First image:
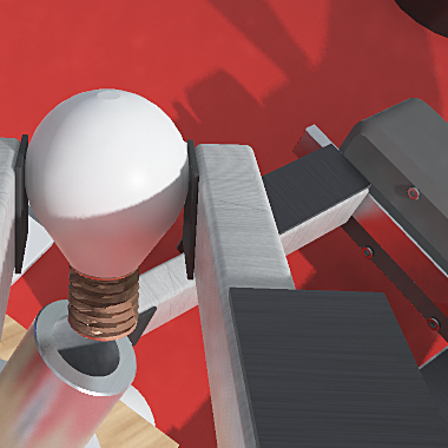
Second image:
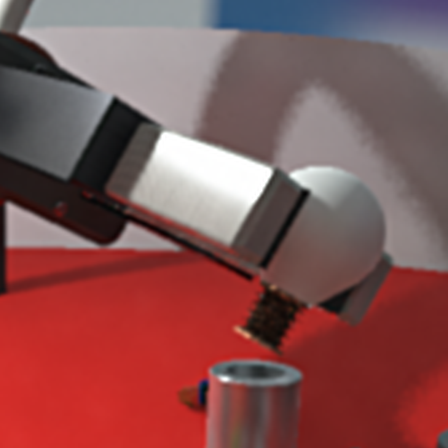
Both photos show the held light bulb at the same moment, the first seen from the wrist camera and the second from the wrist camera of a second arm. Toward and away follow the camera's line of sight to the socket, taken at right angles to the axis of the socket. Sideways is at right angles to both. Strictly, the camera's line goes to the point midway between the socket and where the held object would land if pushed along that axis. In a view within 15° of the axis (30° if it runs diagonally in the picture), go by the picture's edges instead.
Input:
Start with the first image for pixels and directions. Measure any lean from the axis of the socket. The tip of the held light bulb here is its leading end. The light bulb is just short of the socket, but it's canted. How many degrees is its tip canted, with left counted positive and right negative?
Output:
-27.5°
